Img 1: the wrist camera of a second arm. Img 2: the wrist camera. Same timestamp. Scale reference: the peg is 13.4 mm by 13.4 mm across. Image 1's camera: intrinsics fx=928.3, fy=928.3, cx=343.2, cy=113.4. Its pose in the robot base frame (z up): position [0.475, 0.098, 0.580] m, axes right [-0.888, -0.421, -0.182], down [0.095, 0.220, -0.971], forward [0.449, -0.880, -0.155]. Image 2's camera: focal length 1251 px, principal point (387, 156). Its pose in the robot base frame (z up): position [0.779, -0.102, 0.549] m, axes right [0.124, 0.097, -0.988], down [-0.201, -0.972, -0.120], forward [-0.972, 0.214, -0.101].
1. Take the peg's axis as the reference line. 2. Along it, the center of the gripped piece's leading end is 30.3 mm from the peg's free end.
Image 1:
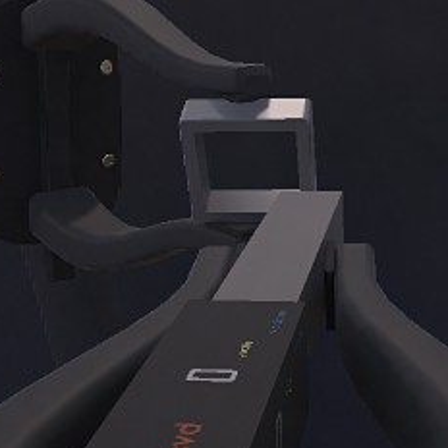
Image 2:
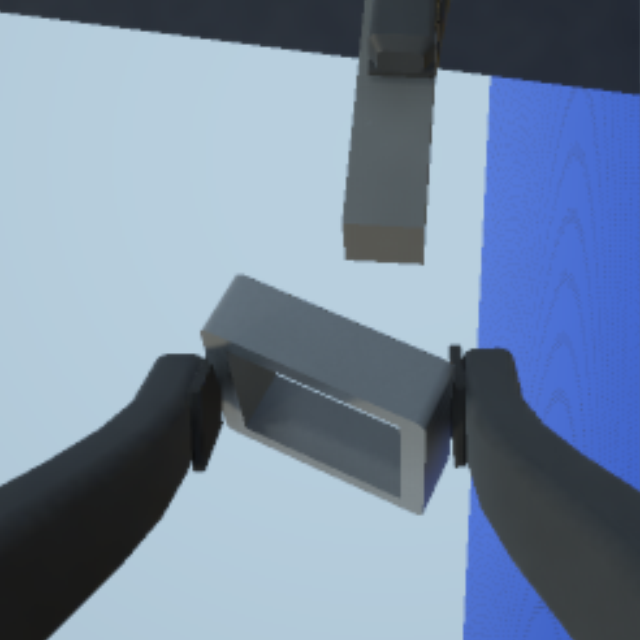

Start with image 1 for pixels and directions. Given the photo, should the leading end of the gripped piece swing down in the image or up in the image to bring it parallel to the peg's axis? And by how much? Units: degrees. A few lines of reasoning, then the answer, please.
Leading end at (249, 172)
10 mm back along its center line: (253, 150)
If it were straight, that would be at (257, 163)
The difference has a component of 13.4 px up in the image
At about 3.71 px/mm, that's 13.4 / 3.71 = 3.6 mm
Its rear end leans asin(3.6 / 10) = 21° that way, so its leading end points down in the image
Final answer: up, 21 deg
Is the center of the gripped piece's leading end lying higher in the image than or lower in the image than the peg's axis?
higher
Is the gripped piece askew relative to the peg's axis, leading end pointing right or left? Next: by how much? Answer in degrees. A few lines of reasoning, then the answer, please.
Leading end at (249, 172)
10 mm back along its center line: (253, 150)
If it were straight, that would be at (257, 163)
The difference has a component of 2.9 px left
At about 3.76 px/mm, that's 2.9 / 3.76 = 0.8 mm
Its rear end leans asin(0.8 / 10) = 5° that way, so its leading end points right
Final answer: right, 5 deg
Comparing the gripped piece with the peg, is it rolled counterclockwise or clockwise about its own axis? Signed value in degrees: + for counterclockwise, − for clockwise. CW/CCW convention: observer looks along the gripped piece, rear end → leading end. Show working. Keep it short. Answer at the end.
Across its leading end, its midline runs from (185, 173) to (312, 172)
Matched to the peg, that would run from (185, 174) to (312, 171)
So it's rolled about 1° counterclockwise
Final answer: +1
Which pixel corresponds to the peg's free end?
(312, 220)
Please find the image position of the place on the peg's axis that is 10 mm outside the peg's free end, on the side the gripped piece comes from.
(318, 207)
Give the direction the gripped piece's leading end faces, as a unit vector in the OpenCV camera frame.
[-0.03, 0.54, -0.84]
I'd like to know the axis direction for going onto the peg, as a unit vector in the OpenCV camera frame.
[-0.11, 0.20, -0.97]
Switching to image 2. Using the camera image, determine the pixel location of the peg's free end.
(383, 244)
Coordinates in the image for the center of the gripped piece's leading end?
(347, 370)
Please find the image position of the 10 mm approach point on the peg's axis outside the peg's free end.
(379, 299)
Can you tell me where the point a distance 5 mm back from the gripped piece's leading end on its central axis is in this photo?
(331, 400)
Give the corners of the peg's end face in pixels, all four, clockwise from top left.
(341, 223), (424, 228), (423, 264), (345, 260)
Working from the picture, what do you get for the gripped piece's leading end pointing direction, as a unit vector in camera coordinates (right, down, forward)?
[0.43, -0.74, 0.52]
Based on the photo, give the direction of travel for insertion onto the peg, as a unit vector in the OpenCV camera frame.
[0.07, -0.85, 0.51]
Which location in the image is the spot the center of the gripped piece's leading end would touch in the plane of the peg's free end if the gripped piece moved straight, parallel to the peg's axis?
(365, 182)
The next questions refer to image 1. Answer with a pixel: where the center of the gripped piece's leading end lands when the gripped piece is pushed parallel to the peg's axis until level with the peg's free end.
(219, 208)
